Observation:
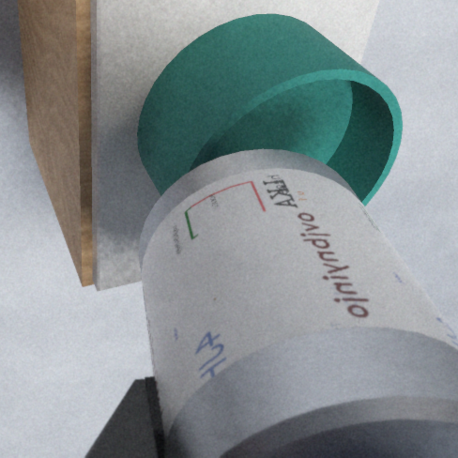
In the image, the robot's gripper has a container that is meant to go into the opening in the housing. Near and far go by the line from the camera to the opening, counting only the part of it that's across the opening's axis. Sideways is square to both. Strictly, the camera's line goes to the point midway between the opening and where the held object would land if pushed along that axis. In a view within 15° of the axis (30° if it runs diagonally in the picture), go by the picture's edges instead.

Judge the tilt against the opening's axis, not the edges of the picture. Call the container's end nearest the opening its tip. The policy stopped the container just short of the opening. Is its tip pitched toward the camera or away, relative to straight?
Its tip is pitched away from the camera.
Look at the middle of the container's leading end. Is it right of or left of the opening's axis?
left
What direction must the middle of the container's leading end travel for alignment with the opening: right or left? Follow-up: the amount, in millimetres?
right, 19.3 mm
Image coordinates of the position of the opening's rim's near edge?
x=247, y=112
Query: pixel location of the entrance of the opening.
x=293, y=179
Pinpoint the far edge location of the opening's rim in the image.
x=328, y=231
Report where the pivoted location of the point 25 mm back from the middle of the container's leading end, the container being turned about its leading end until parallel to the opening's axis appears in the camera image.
x=300, y=319
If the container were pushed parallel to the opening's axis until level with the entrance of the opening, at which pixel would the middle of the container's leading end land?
x=222, y=205
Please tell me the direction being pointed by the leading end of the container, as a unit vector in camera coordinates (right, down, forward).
[-0.04, -0.51, 0.86]
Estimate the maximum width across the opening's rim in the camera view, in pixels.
232 px
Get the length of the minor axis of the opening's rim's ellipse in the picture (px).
143 px
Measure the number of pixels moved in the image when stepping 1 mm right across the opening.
3.7
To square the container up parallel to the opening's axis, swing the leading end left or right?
left
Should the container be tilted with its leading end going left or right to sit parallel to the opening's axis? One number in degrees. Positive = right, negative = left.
-7
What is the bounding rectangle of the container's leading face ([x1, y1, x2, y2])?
[146, 153, 351, 319]
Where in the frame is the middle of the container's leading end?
x=248, y=243
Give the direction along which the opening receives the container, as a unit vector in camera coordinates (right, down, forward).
[-0.31, -0.60, 0.74]
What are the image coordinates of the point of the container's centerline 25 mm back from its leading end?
x=274, y=311
